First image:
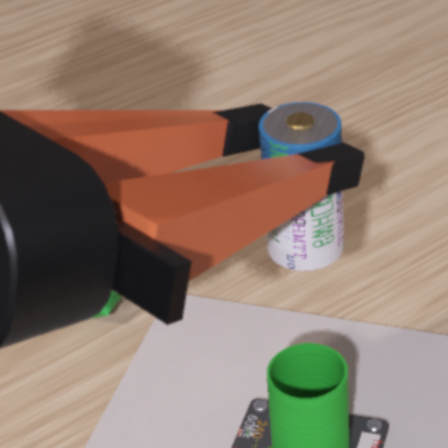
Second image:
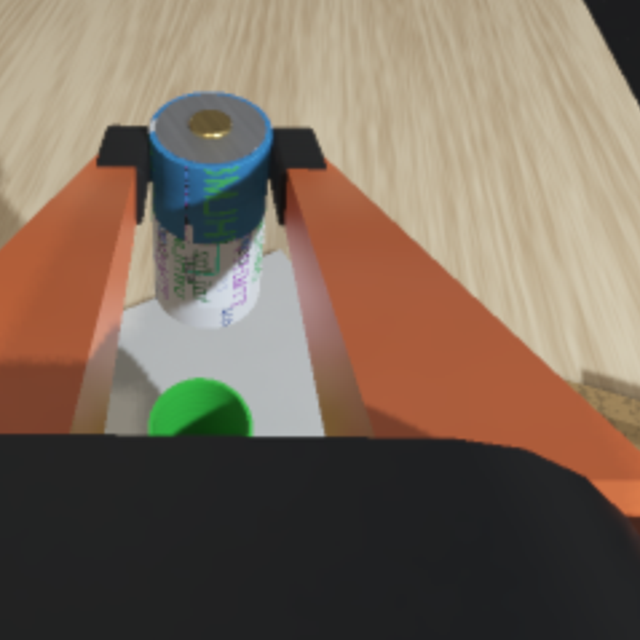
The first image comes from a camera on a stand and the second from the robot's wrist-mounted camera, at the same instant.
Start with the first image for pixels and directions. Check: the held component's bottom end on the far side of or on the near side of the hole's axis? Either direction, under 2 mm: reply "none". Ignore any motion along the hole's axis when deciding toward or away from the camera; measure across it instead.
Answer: none
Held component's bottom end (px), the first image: (305, 246)
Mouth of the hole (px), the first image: (307, 371)
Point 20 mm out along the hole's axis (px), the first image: (305, 331)
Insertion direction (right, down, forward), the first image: [0.01, 0.78, 0.63]
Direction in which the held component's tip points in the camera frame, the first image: [0.01, 0.78, 0.63]
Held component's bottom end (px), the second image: (206, 285)
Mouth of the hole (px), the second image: (200, 424)
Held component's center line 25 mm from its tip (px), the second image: (208, 212)
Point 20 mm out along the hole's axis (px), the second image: (201, 383)
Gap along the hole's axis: 58.7 mm
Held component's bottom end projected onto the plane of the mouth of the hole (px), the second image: (203, 420)
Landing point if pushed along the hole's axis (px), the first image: (311, 370)
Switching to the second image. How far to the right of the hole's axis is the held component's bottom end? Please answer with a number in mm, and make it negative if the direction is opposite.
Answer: 0.8
